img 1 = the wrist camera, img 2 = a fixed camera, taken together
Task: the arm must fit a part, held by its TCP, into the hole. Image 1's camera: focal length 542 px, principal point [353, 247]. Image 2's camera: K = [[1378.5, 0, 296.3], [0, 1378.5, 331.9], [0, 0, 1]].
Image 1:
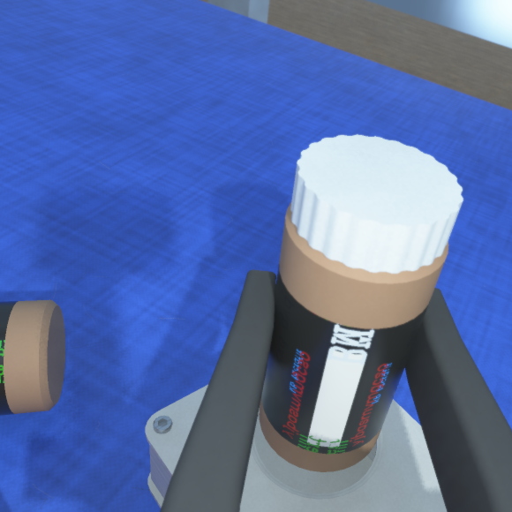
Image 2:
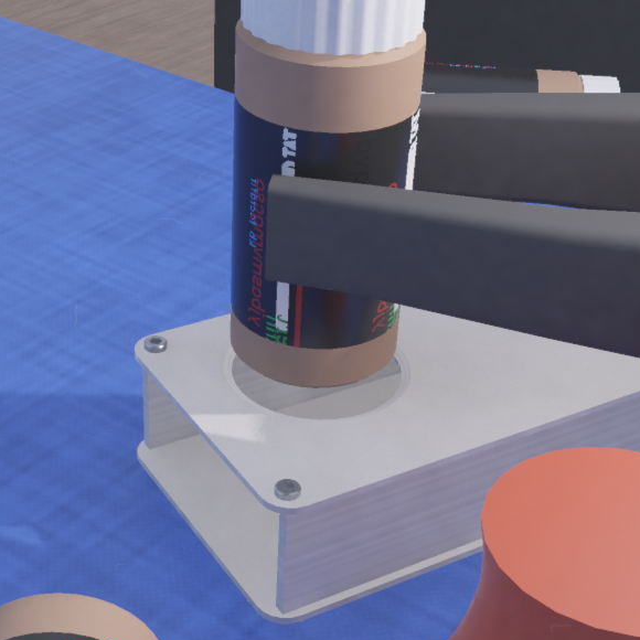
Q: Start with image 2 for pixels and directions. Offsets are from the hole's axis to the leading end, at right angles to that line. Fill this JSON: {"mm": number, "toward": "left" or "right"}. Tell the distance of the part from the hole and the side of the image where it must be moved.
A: {"mm": 1, "toward": "right"}

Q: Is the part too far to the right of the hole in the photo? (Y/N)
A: N

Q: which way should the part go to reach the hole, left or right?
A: right
